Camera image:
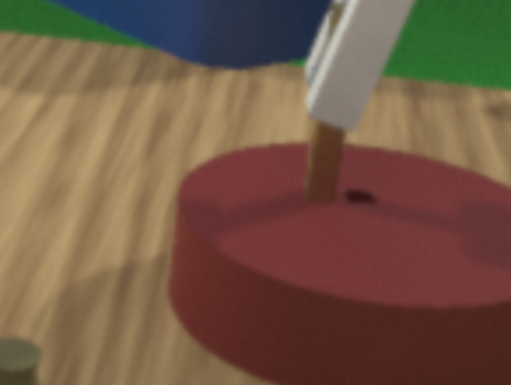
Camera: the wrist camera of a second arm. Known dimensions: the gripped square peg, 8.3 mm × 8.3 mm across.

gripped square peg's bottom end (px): (319, 194)
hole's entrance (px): (361, 196)
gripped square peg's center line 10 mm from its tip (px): (324, 159)
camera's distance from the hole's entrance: 34.5 cm
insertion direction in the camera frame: [-0.06, 0.90, 0.43]
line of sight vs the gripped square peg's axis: 67°
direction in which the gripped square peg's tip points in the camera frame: [-0.06, 0.90, 0.43]
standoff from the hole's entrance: 0 mm
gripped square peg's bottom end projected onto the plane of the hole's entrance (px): (319, 194)

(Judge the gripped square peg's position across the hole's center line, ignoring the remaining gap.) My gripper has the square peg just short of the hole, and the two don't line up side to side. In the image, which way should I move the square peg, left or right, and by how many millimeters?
Right, 11 mm

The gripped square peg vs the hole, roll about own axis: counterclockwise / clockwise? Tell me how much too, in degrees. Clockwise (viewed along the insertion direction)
Hard to tell from this view: somewhere between 16° clockwise and 36° counterclockwise. A closer look or another angle would help.

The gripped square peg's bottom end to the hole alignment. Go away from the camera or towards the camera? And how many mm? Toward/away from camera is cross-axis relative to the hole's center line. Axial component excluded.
Unclear from this view: probably between 5 mm towards and 6 mm away. A closer look or another angle would help.

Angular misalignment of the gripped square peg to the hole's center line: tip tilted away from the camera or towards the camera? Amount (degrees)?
Unclear from this view: probably between 10° towards and 19° away. I'd look again from closer, or from another side.
